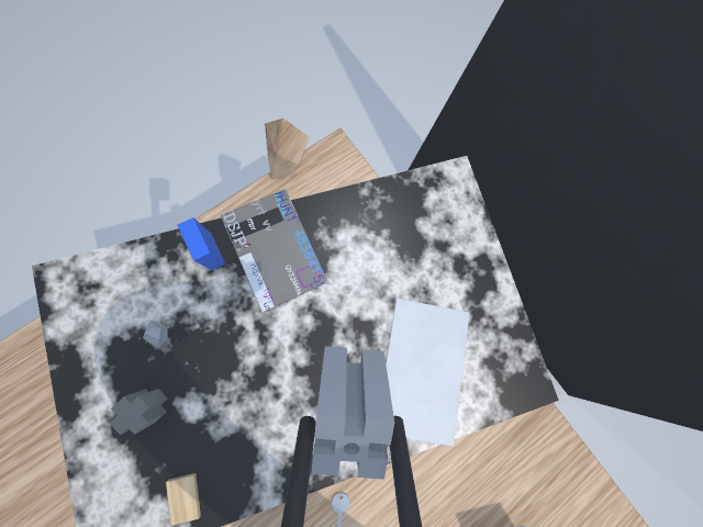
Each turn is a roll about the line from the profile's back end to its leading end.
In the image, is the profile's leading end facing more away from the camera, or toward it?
away
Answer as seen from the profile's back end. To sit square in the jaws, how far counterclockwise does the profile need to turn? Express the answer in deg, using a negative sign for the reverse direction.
6
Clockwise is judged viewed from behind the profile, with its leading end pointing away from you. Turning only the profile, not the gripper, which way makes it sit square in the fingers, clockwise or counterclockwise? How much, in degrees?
6 deg counterclockwise
